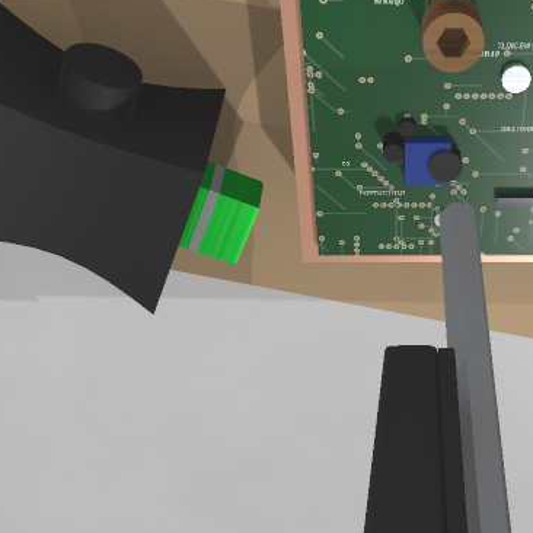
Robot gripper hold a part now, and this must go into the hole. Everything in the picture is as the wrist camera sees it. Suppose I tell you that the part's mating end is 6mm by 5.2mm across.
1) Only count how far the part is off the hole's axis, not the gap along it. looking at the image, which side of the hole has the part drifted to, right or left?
left
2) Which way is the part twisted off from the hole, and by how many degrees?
Clockwise, 15°
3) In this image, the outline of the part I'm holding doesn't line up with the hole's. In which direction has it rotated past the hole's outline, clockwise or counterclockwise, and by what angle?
Clockwise, 15°.
